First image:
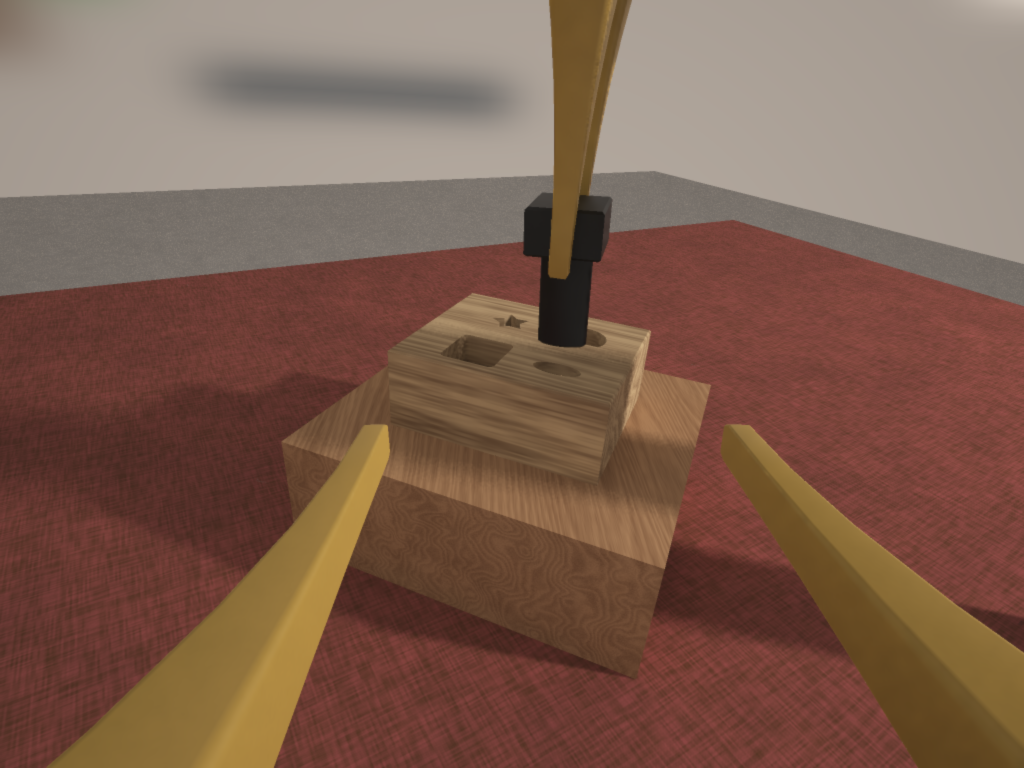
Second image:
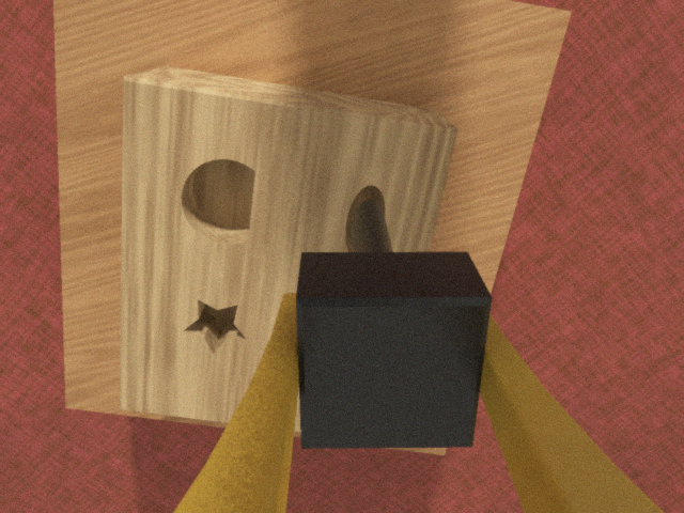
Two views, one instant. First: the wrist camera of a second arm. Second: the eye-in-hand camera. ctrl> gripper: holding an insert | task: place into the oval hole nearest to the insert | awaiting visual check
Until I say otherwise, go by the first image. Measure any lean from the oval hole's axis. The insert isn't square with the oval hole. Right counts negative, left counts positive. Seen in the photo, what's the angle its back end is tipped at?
3°

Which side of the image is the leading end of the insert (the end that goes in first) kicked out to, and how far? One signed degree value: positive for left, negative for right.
-3°

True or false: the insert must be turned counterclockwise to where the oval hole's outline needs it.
False

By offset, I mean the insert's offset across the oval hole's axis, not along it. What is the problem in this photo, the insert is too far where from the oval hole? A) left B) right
B

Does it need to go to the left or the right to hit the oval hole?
left

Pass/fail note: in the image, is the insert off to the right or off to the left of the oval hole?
Off to the right
